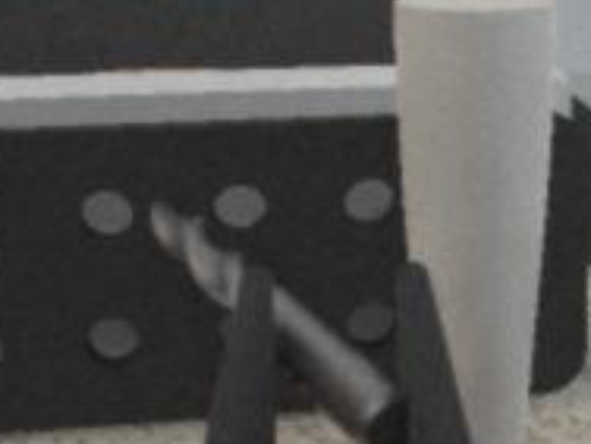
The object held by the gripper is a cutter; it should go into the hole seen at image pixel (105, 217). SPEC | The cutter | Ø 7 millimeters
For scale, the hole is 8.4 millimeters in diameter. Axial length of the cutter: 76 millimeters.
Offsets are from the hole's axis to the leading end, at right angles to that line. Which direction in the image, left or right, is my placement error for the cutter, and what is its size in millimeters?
Right, 9.1 mm

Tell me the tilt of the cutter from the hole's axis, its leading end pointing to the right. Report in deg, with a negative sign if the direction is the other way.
-19

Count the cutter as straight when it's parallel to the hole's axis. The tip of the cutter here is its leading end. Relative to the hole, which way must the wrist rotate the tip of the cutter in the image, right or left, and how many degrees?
Right, 19 degrees

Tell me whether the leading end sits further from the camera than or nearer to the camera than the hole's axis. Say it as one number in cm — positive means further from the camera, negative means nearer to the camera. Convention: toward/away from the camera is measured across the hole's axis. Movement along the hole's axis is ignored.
-0.40
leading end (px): (166, 218)
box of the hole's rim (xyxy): [78, 192, 132, 242]
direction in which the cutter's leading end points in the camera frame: [-0.48, -0.12, 0.87]
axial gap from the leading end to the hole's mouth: 0.48 cm
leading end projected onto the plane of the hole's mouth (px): (168, 209)
